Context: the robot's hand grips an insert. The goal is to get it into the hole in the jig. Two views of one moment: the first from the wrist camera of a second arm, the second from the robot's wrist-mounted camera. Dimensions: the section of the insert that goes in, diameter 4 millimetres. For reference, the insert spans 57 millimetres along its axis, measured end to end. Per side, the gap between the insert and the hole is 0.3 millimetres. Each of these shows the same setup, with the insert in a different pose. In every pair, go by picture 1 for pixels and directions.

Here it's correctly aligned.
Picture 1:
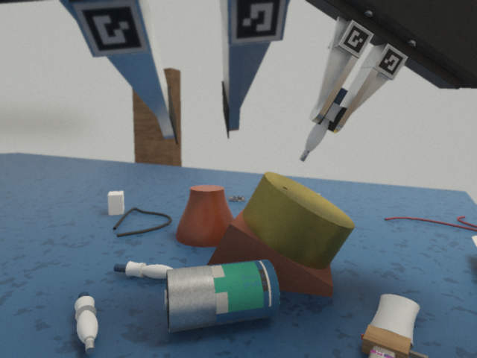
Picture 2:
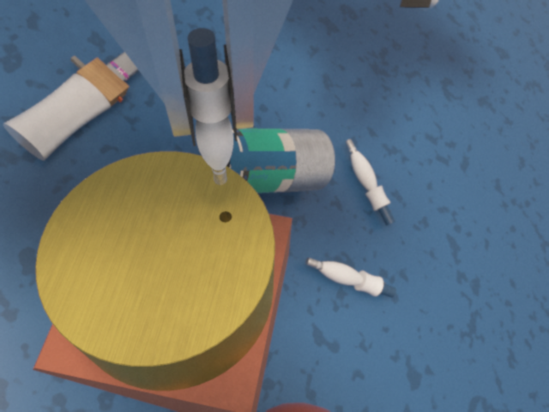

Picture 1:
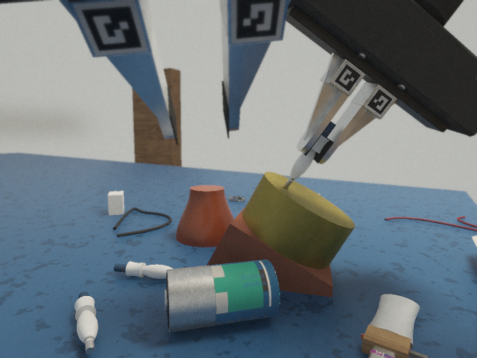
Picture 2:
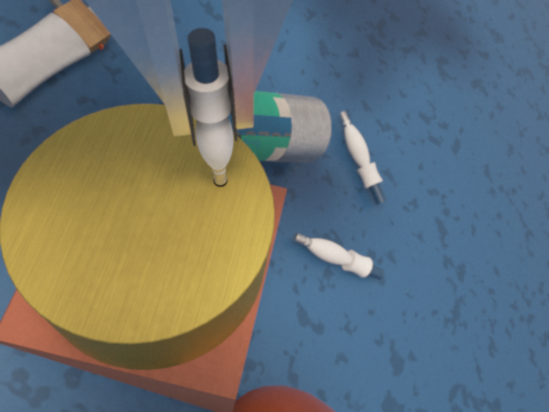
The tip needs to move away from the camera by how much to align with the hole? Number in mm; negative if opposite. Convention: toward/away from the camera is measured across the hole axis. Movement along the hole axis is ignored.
-0.2
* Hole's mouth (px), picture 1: (285, 188)
